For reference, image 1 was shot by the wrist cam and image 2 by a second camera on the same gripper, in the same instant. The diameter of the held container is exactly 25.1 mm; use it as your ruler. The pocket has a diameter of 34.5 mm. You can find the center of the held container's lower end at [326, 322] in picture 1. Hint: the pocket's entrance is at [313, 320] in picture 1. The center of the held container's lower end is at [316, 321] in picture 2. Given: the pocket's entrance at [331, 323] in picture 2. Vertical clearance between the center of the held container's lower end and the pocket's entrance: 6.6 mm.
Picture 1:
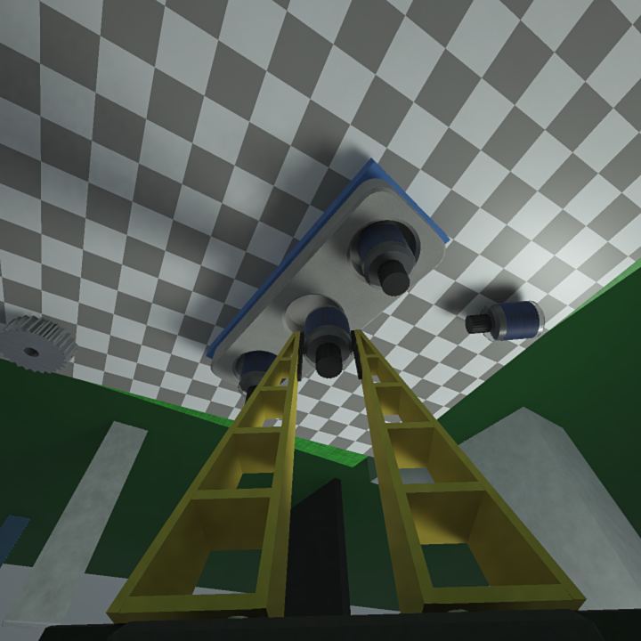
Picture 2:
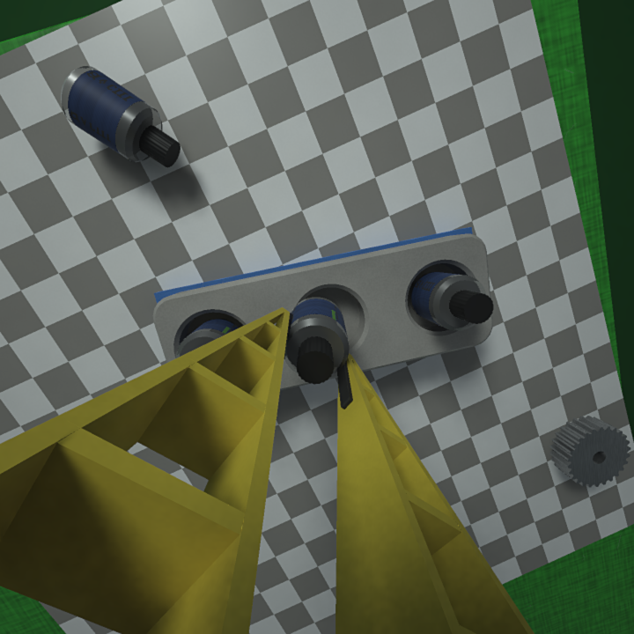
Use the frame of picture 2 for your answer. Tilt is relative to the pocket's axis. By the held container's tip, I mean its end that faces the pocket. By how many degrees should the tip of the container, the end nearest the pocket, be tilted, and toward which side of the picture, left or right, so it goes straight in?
6° to the left
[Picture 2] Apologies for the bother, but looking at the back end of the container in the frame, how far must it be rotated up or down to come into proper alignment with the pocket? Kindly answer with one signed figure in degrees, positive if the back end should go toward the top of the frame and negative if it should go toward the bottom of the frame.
+9°
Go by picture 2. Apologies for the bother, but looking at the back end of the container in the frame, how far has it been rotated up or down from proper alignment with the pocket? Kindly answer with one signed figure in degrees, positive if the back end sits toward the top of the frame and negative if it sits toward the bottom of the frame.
-9°
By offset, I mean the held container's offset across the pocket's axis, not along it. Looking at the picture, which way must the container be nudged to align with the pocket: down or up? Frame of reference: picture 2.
Down
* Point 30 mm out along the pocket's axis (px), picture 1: [314, 355]
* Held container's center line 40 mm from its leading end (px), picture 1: [328, 363]
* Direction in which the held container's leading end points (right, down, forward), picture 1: [-0.01, -0.47, 0.88]
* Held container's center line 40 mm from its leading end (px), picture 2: [315, 363]
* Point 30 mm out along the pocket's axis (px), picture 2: [341, 339]
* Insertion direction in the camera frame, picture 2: [-0.09, -0.19, 0.98]
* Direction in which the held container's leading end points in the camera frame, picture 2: [0.01, -0.34, 0.94]
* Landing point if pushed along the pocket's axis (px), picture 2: [315, 319]
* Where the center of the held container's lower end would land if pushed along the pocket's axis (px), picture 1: [326, 315]
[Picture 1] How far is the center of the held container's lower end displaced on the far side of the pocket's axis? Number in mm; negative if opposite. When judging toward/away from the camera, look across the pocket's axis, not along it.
-2.8
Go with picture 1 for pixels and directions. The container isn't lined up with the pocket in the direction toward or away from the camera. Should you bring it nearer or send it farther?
Farther
